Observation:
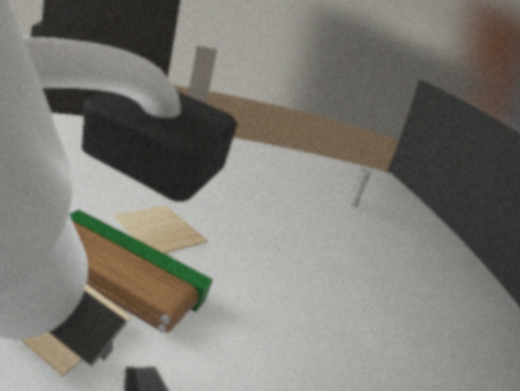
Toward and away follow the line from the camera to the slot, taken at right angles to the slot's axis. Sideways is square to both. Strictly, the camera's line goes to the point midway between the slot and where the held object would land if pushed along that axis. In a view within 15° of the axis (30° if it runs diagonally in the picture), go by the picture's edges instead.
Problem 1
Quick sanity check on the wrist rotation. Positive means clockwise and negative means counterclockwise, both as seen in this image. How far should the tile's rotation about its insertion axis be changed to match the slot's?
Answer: -5°
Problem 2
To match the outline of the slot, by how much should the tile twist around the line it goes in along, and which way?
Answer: Anticlockwise, 5°.
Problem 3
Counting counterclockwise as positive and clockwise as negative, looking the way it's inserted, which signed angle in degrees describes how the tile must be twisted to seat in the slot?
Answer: 5°
